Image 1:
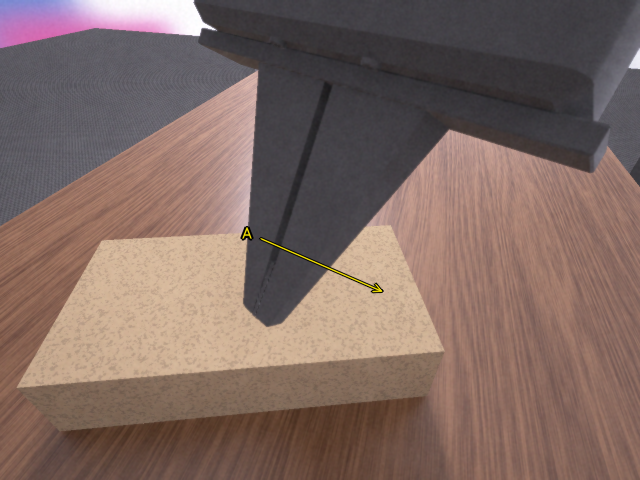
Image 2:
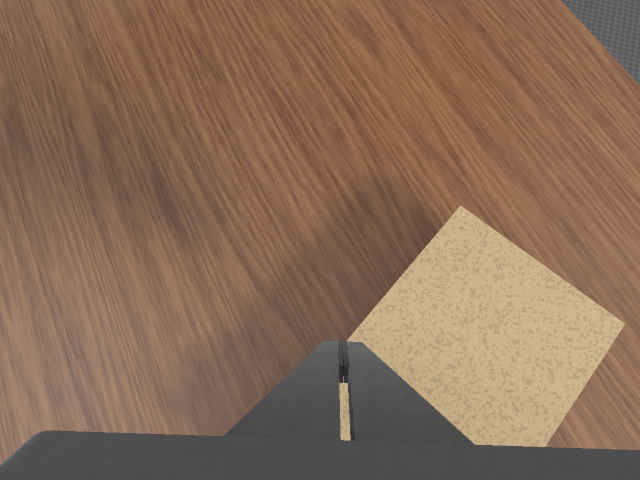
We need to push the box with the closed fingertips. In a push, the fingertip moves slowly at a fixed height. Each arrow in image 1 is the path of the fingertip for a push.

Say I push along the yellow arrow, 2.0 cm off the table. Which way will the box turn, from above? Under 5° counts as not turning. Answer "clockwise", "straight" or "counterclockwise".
clockwise
